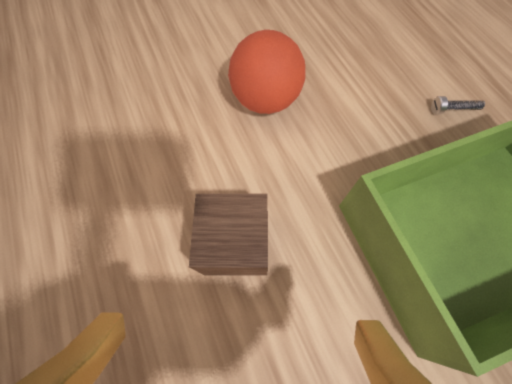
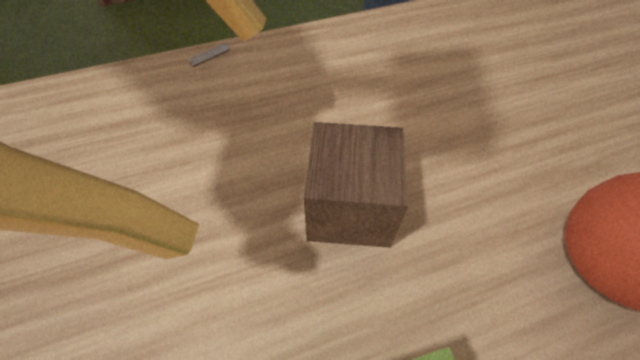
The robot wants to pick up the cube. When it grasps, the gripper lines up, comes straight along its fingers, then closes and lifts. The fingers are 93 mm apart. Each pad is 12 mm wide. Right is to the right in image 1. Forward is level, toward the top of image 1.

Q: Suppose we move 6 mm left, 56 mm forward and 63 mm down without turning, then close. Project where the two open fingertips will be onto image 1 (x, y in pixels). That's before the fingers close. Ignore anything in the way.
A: [171, 231] and [307, 233]

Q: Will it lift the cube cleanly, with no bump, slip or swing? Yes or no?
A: Yes
